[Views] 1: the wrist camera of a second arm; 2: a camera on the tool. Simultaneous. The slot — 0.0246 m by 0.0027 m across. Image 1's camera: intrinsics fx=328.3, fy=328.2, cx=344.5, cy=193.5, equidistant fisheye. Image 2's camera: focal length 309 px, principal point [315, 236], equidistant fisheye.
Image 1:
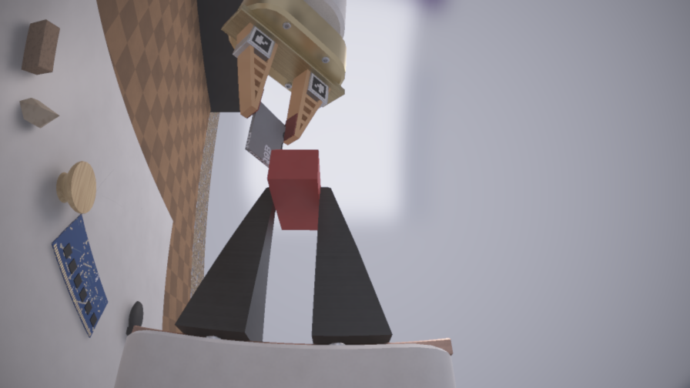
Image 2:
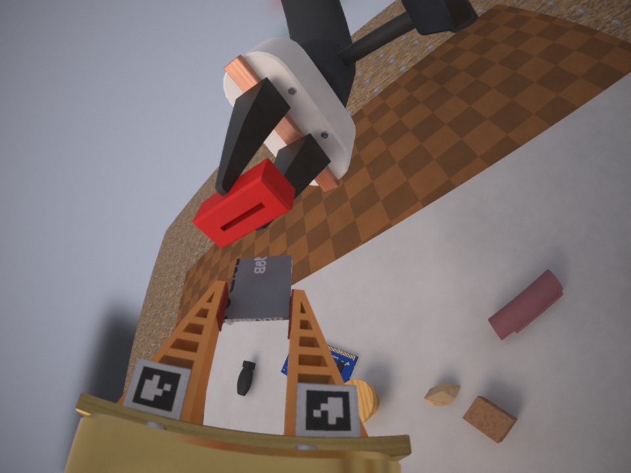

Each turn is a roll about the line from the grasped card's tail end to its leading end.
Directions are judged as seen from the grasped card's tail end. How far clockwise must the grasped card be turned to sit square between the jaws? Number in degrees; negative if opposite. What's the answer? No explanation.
12

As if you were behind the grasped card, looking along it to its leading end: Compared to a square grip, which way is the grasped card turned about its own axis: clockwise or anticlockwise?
anticlockwise

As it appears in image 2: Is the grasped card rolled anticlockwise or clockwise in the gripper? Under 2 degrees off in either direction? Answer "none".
anticlockwise
